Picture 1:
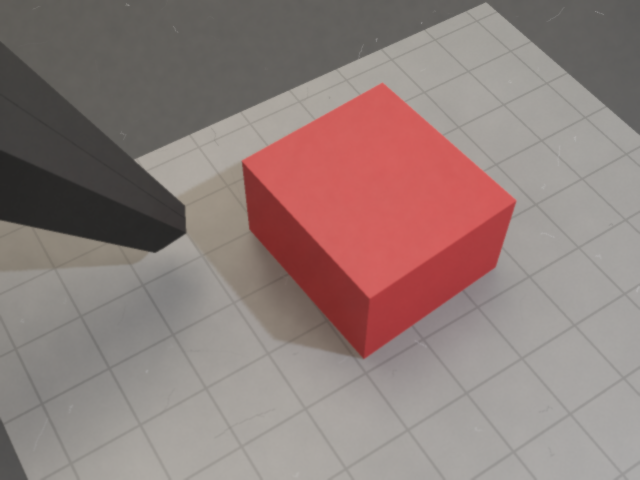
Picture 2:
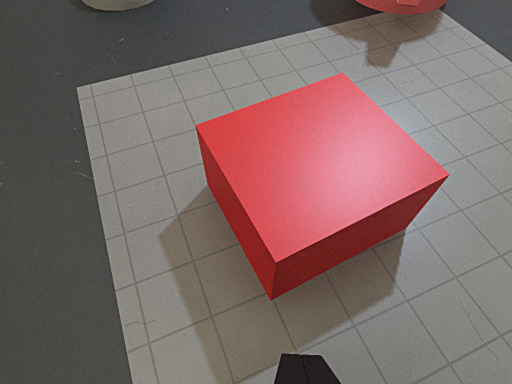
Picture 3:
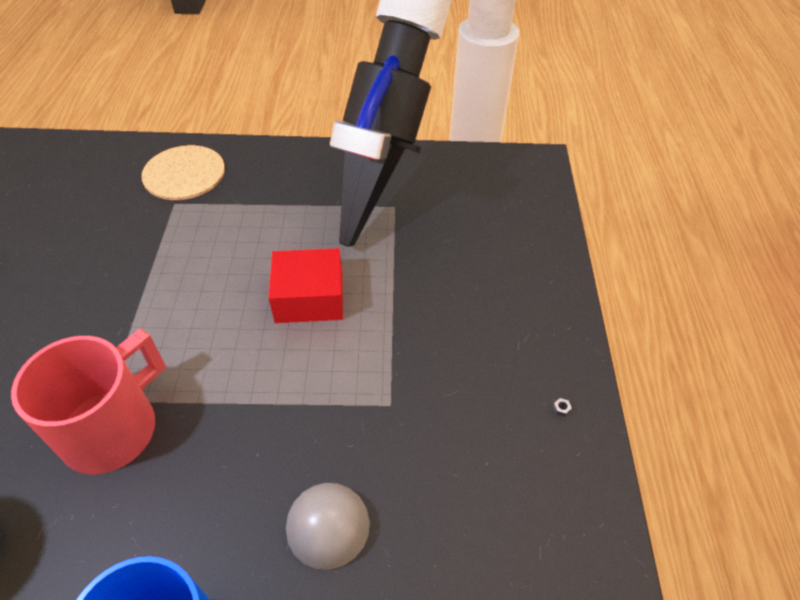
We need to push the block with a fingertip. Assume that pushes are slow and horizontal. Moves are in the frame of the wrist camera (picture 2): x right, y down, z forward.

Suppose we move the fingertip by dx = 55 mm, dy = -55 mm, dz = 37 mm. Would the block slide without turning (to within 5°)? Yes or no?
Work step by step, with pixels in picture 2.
The push goes from [299, 375] to [421, 189].
In picture 2, it goes mostly up.
The center of mass is at [308, 180]. Projected to the push's height, it's at [307, 186].
The push's line passes right of the center of mass.
Pushing up, right of the center of mass, turns it counterclockwise.
Answer: No
